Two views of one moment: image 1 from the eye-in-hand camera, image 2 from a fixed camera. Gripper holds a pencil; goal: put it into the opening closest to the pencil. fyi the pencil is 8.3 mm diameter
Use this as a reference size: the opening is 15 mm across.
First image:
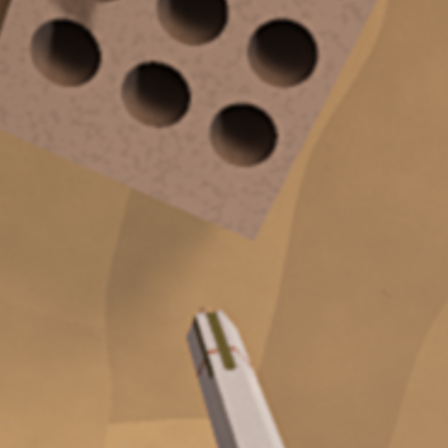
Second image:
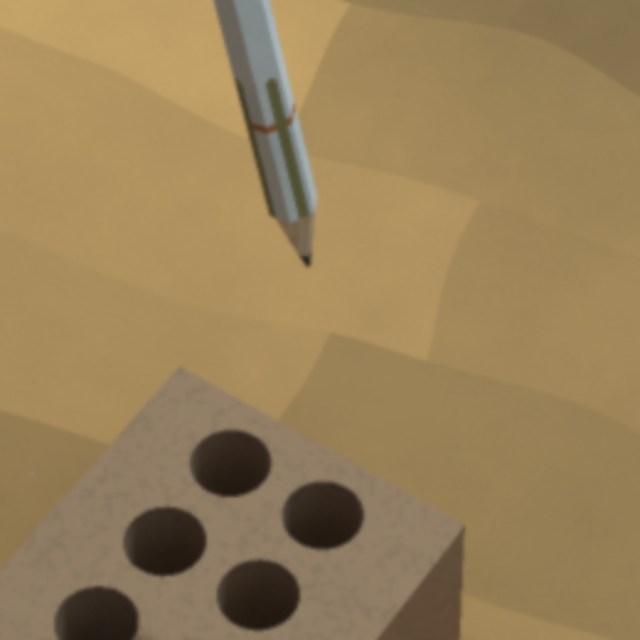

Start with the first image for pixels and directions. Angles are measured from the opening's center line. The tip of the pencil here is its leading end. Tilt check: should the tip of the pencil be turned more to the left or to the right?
right
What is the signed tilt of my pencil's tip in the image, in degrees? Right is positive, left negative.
-9.8°
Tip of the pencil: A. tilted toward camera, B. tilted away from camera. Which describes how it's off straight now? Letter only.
B
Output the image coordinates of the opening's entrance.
(243,135)
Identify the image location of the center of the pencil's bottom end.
(203,310)
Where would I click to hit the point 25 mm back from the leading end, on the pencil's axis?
(221,362)
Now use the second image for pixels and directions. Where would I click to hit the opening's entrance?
(323,515)
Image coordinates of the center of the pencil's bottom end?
(308,265)
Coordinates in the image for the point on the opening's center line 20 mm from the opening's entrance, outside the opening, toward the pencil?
(320,453)
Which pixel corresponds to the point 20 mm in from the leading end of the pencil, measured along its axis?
(282,164)
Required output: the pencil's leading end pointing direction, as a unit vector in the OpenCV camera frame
[0.11, 0.70, 0.71]
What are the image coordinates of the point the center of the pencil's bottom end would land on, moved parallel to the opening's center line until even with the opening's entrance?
(318,517)
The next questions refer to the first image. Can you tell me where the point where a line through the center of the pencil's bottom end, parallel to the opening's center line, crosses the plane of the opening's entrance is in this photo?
(240,131)
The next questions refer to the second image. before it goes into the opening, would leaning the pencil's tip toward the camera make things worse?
yes
